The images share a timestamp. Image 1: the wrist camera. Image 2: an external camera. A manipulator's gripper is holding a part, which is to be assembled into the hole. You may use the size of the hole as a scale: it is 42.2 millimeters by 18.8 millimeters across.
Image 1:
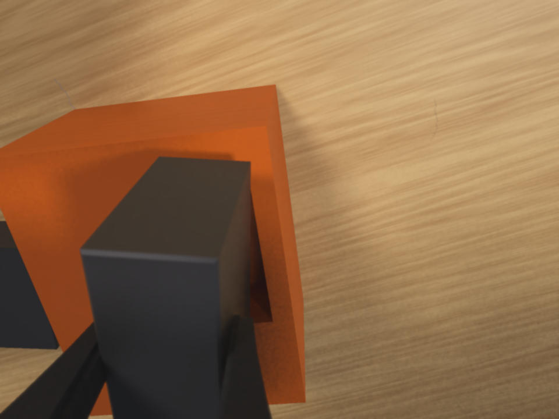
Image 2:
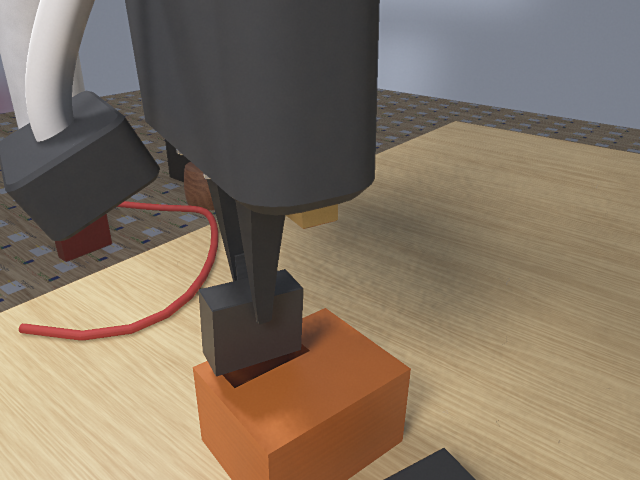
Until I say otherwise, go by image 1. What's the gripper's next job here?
Turn the part 9° anticlockwise, as seen from its rear end. Move the part 3.1 mm to the right and 5.1 mm away from the viewer. Then push it straight in.
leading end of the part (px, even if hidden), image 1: [209, 248]
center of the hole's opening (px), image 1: [221, 254]
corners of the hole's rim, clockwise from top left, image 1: [161, 175], [246, 166], [273, 321], [200, 327]
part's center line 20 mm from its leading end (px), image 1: [186, 308]
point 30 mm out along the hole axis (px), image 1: [196, 342]
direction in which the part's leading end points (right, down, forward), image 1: [0.06, -0.45, 0.89]
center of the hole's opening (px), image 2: [263, 358]
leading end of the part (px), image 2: [252, 351]
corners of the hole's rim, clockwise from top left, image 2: [214, 366], [287, 332], [310, 350], [234, 388]
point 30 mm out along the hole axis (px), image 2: [260, 305]
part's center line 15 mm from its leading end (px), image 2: [252, 325]
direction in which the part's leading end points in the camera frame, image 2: [-0.05, 0.89, 0.46]
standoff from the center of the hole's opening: 7.2 mm
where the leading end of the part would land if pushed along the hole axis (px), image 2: [253, 363]
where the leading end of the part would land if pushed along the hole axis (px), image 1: [214, 232]

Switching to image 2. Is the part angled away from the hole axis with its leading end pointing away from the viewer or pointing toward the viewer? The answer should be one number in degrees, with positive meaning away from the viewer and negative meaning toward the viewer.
1
